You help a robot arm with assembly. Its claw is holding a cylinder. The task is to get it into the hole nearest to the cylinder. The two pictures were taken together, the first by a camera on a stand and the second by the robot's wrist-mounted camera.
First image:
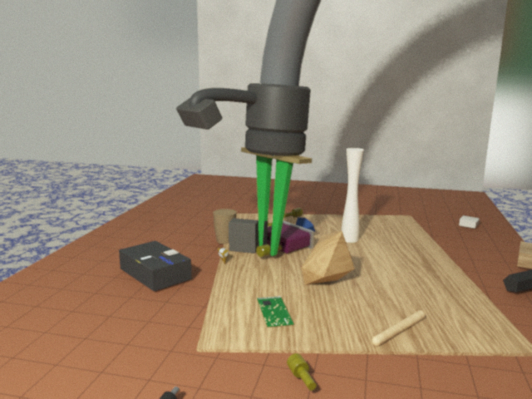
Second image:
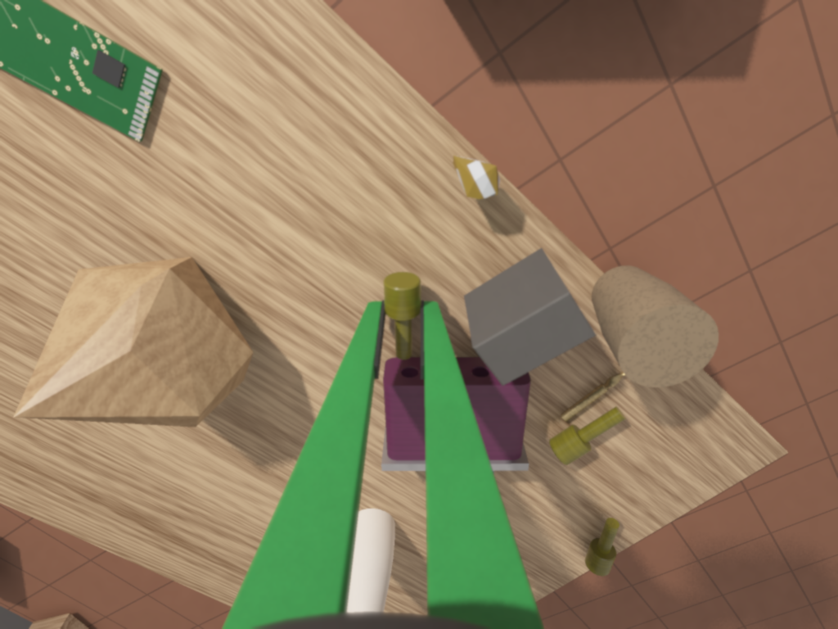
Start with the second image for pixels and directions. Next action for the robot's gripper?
Tilt the cylinder's back end 4° further from the camera, pivoting on its tip. Shift the cylinder 2.3 mm to the right and 2.2 mm nearer to the camera. Then guide it straight in.

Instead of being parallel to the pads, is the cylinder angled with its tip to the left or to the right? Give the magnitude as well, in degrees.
0°
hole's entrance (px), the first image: (282, 244)
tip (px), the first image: (280, 247)
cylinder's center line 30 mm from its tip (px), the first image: (262, 251)
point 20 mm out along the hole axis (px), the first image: (271, 247)
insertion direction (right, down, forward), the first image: [0.75, -0.17, 0.64]
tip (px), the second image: (403, 354)
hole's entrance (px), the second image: (409, 371)
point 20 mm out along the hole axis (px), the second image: (408, 329)
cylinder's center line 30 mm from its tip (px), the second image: (402, 289)
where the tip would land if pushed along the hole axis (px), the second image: (404, 369)
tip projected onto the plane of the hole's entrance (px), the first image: (284, 246)
